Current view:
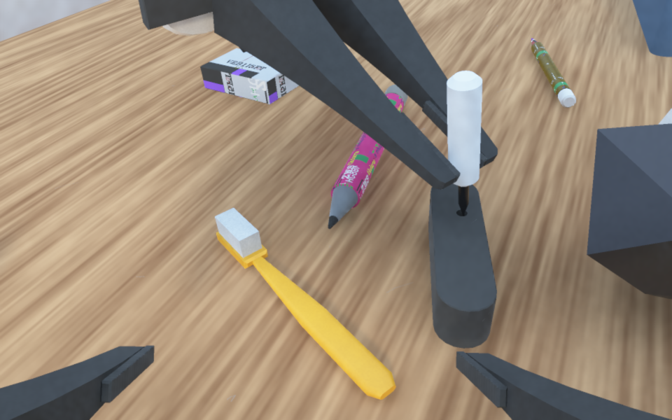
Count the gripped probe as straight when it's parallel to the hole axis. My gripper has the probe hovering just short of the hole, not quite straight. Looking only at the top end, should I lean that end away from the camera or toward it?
Away from the camera.

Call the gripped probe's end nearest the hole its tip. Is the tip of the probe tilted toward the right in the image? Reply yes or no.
yes
